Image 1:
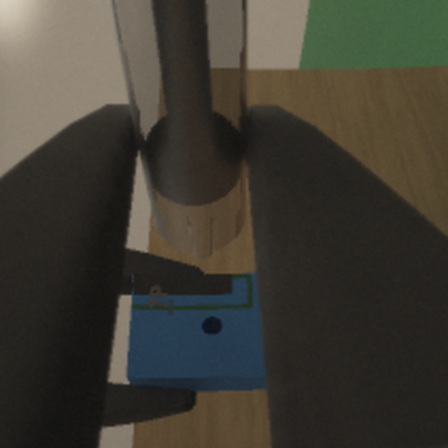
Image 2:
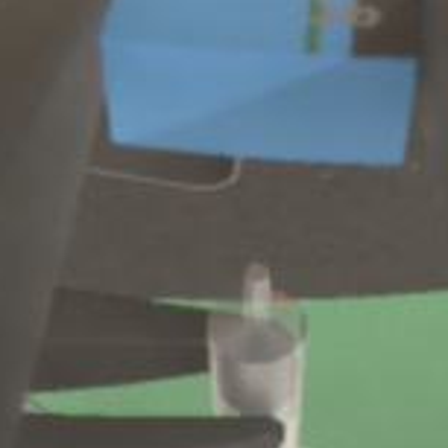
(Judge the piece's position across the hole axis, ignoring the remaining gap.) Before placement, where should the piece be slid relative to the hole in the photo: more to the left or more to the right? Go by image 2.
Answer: It should be slid more to the right.

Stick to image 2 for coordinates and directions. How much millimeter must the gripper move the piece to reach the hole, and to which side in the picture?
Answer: 2 mm to the right

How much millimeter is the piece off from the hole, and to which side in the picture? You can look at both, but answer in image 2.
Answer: 2 mm to the left
